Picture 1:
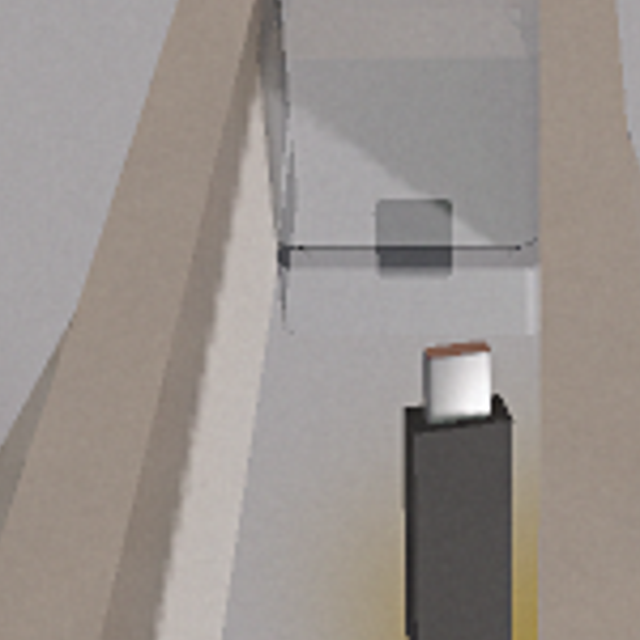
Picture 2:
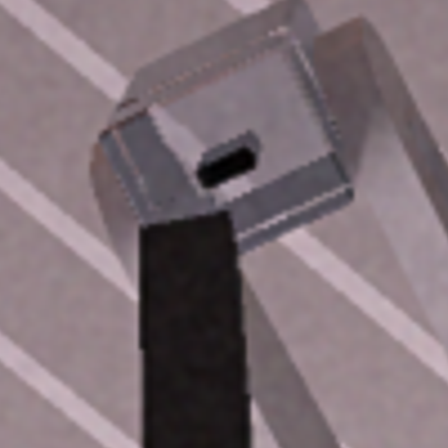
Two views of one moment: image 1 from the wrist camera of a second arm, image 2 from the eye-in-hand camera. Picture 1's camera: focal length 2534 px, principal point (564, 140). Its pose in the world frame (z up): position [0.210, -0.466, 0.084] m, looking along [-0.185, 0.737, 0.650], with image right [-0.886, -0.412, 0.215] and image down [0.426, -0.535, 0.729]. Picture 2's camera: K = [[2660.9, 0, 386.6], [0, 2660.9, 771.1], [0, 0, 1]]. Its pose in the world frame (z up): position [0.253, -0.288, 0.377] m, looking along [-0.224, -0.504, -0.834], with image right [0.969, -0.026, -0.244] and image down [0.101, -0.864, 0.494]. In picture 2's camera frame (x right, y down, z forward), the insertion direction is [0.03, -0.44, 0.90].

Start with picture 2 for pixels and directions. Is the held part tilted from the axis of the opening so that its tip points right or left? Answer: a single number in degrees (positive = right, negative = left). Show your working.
Tip at (187, 207)
20 mm back along its center line: (193, 344)
If it were straight, that would be at (156, 284)
The difference has a component of 33.7 px right
At about 15.0 px/mm, that's 33.7 / 15.0 = 2.2 mm
Its rear end leans asin(2.2 / 20) = 6° that way, so its tip points left
So: -6
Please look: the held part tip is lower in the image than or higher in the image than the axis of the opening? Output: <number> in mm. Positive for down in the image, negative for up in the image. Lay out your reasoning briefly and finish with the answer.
Tip at (187, 207), opening at (226, 168)
Gap along the axis ≈ 7.2 mm
Pushed straight in, it lands at (197, 182)
Its miss has a component of 14.4 px down in the image
Scale that way ≈ 13.26 px/mm
Offset = 14.4 / 13.26 = 1.1 mm
So: 1.1
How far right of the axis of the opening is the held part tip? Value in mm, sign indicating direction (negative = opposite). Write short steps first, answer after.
Tip at (187, 207), opening at (226, 168)
Gap along the axis ≈ 7.2 mm
Pushed straight in, it lands at (197, 182)
Its miss has a component of 29.6 px left
Scale that way ≈ 13.29 px/mm
Offset = 29.6 / 13.29 = 2.2 mm
So: -2.2
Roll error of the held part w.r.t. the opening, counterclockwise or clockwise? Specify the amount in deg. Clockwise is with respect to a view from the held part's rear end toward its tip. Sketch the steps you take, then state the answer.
Across its tip, its midline runs from (158, 212) to (216, 201)
Matched to the opening, that would run from (161, 219) to (214, 194)
So it's rolled about 16° clockwise
So: Clockwise, 16°
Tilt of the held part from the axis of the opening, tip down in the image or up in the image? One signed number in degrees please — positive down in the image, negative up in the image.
-12
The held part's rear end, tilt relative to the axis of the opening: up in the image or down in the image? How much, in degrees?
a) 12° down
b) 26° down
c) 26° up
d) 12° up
a
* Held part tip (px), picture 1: (457, 349)
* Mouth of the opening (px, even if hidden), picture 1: (415, 268)
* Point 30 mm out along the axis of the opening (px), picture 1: (428, 577)
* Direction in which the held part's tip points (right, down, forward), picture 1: [0.01, -0.90, -0.44]
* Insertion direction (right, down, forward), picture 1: [0.01, -0.76, -0.64]
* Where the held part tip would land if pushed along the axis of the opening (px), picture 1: (454, 268)
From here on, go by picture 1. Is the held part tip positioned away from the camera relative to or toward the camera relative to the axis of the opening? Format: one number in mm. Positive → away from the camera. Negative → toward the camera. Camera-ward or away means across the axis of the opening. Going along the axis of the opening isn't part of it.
-0.2
